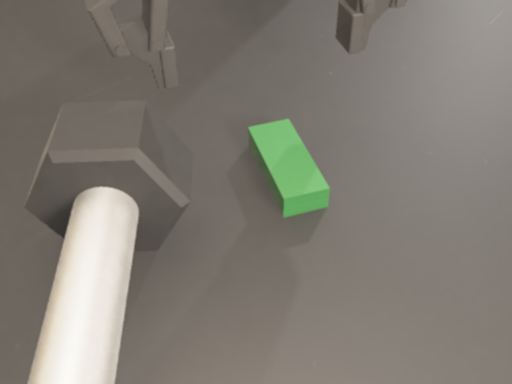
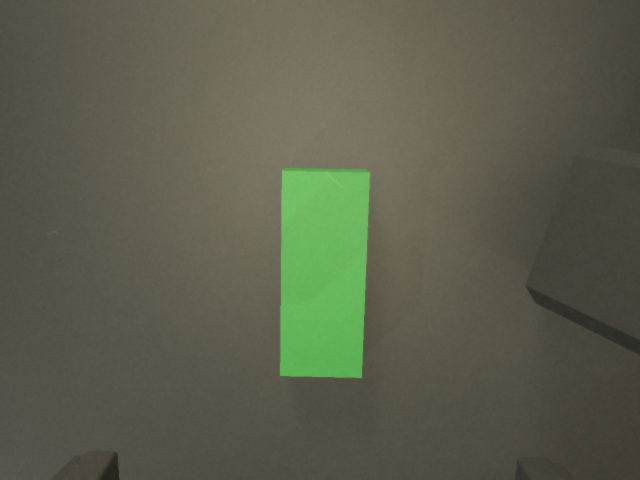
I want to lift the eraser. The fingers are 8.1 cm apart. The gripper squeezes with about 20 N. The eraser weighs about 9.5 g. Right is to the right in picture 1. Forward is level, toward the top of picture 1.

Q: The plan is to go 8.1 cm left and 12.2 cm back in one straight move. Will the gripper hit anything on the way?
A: Yes
